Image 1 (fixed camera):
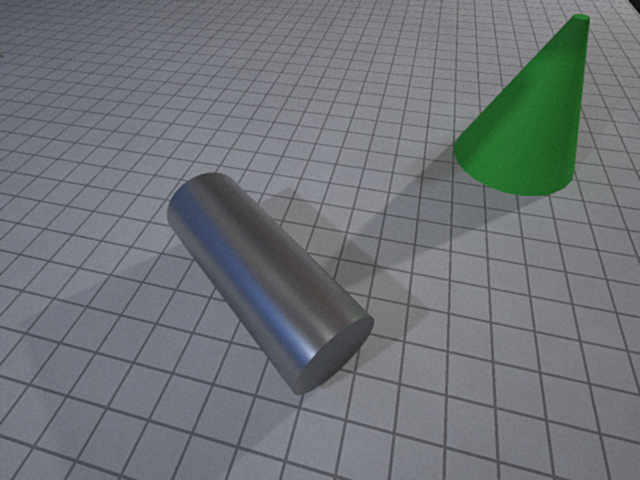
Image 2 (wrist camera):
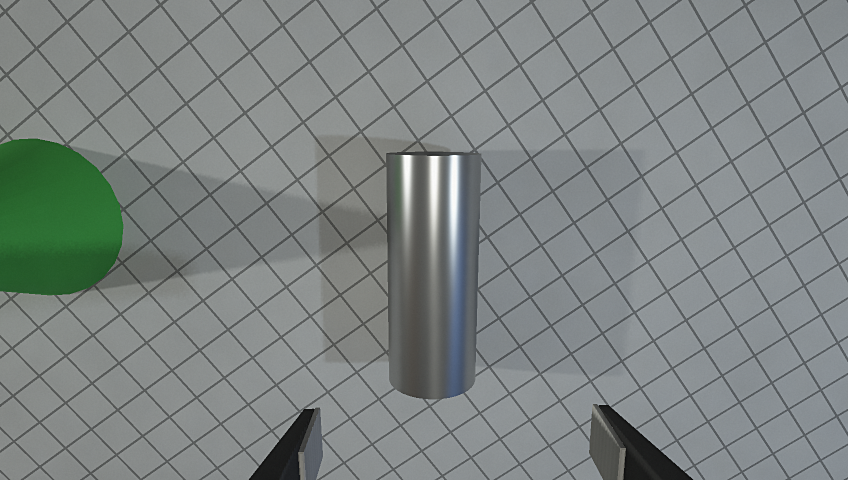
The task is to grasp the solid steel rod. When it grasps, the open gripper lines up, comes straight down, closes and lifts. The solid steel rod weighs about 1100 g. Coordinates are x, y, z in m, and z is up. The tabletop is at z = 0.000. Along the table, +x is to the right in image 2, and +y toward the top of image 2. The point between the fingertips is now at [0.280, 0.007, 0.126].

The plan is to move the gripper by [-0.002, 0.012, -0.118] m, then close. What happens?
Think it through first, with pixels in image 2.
Open fingertips: [364, 265] and [508, 264]
Their height above the table: 0.008 m
Way in: clear.
The fingers overlap it by 0.034 m from their tips.
Width at the pads: 0.041 m
Once gripped, the pads press on it head-on.
Weight: about 1100 g
Center of mass: [432, 270], 0.001 m horizontally from the middle of where it's gripped
The pads can hold that.
Answer: It's held firmly, and lifts cleanly.
